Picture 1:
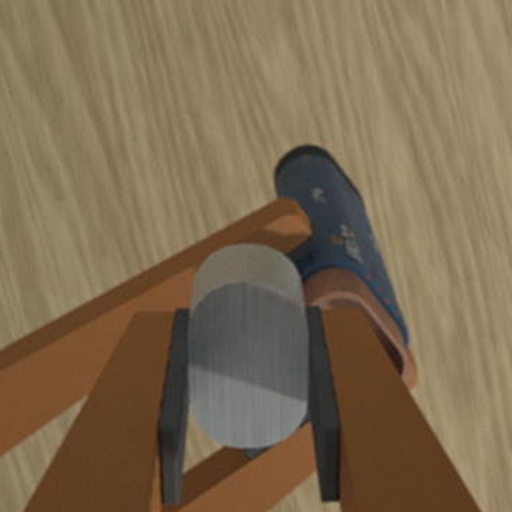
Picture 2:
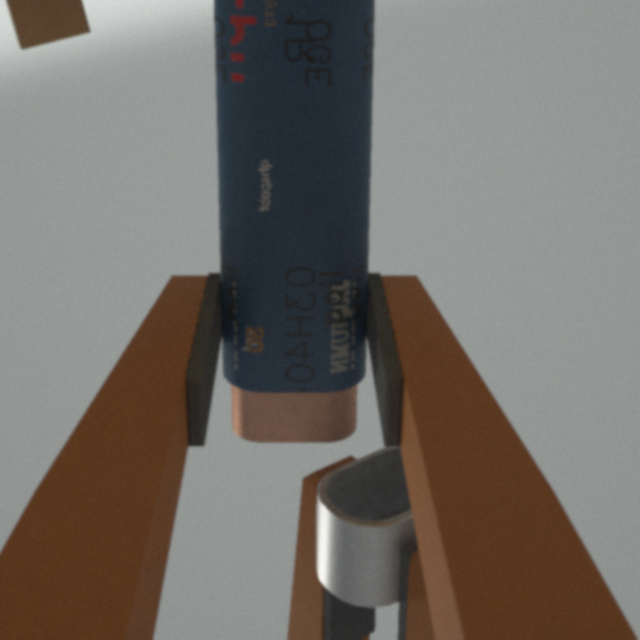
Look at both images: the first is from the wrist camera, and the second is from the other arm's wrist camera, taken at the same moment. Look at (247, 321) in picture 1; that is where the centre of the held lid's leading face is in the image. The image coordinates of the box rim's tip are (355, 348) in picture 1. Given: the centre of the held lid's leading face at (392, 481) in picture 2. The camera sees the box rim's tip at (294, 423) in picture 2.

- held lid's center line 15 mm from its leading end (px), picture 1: (248, 365)
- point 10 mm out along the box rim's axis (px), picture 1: (362, 377)
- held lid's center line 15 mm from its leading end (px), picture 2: (389, 555)
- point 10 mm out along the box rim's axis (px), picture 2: (294, 471)
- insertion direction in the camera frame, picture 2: [0.00, -0.96, -0.29]
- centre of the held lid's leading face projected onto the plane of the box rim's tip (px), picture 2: (393, 455)
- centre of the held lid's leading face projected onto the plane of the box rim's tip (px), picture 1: (247, 308)
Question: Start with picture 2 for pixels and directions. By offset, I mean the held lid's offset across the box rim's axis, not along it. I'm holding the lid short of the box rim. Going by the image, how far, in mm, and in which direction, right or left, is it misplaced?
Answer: 17.2 mm, right
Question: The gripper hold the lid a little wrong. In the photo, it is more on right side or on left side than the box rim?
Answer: Right side
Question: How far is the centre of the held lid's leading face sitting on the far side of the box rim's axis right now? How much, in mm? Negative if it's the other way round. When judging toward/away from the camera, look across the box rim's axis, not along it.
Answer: -9.1
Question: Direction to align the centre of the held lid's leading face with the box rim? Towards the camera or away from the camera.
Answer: away
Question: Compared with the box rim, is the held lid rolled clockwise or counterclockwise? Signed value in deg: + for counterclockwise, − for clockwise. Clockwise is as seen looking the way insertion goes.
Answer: -36.0
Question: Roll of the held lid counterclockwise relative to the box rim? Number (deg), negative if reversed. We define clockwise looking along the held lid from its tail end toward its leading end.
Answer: -36.0
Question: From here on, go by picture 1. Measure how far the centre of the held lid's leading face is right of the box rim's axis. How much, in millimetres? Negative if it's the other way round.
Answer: -16.9
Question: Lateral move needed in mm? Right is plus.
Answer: 16.9 mm
